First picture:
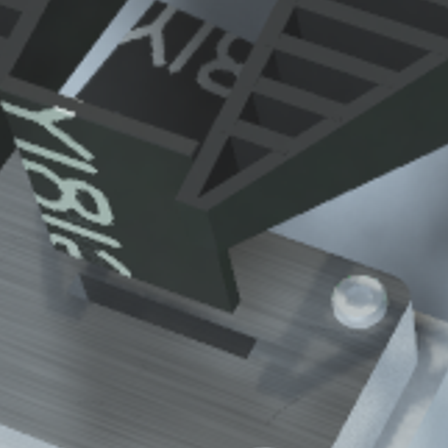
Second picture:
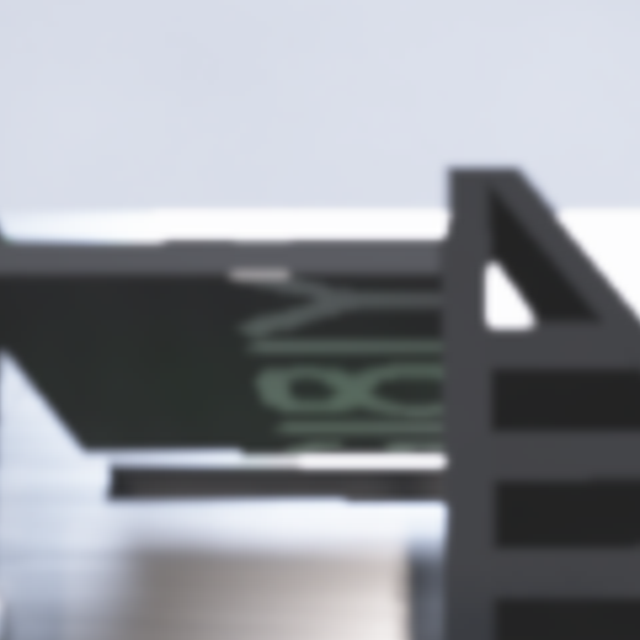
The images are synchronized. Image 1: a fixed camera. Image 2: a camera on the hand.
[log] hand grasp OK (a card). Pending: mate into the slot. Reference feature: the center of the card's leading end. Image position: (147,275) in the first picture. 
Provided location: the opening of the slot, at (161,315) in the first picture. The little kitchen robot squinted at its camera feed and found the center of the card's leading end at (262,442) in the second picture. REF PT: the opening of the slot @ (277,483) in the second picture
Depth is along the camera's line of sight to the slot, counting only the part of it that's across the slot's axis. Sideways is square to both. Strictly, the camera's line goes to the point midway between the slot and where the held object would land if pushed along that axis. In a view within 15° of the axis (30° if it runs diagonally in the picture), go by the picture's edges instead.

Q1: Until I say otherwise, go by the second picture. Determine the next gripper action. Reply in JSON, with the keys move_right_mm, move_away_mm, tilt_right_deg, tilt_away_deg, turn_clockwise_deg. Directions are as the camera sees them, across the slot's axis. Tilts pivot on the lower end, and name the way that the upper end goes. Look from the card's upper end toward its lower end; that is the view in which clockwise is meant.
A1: {"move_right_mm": -0.1, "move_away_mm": -0.2, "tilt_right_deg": 0, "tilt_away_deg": 0, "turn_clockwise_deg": 0}
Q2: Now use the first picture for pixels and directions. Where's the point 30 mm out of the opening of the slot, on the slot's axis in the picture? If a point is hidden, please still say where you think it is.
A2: (117,175)
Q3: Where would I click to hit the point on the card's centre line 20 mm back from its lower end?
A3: (117,178)
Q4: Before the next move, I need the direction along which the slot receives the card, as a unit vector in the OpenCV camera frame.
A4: [0.01, 0.51, 0.86]
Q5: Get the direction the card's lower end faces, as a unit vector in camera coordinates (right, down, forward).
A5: [0.02, 0.51, 0.86]
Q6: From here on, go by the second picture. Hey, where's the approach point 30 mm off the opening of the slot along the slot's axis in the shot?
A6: (218,339)
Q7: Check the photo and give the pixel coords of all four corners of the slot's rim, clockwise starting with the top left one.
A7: (106,460), (453,463), (453,505), (104,502)
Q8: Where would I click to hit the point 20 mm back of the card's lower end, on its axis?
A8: (221,340)
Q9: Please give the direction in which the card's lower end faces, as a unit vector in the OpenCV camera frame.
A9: [0.00, 0.34, 0.94]
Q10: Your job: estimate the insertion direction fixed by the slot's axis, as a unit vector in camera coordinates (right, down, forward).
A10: [0.00, 0.35, 0.94]
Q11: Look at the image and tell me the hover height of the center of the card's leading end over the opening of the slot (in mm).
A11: 9.5
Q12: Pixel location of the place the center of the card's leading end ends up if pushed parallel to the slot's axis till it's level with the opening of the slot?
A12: (277,480)
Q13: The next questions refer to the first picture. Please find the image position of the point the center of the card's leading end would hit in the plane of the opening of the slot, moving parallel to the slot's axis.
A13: (160,317)
